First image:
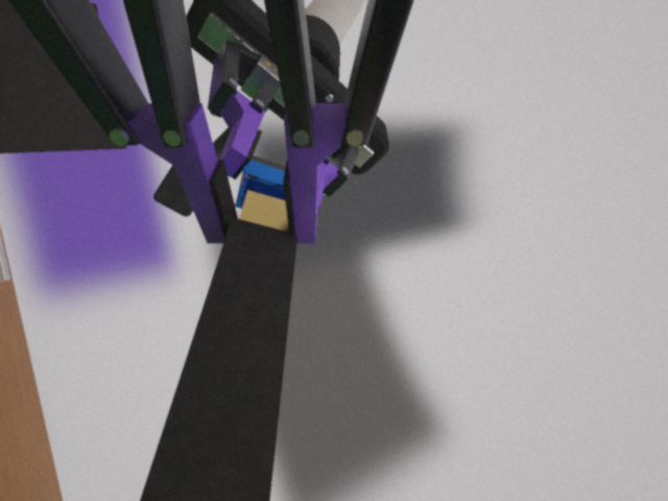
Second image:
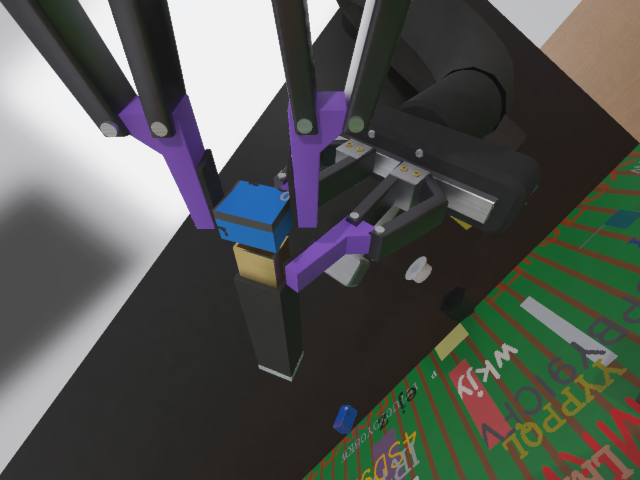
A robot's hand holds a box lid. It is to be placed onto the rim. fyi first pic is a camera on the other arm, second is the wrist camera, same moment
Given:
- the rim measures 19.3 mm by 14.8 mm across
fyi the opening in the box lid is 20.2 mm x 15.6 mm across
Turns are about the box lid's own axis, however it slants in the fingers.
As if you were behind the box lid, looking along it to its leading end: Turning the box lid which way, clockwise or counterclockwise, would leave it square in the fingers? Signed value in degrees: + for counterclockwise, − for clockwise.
20

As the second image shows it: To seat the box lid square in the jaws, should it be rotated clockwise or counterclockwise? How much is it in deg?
20° counterclockwise

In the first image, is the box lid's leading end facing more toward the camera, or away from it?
toward

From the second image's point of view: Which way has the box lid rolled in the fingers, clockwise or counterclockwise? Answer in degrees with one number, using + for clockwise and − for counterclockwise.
20
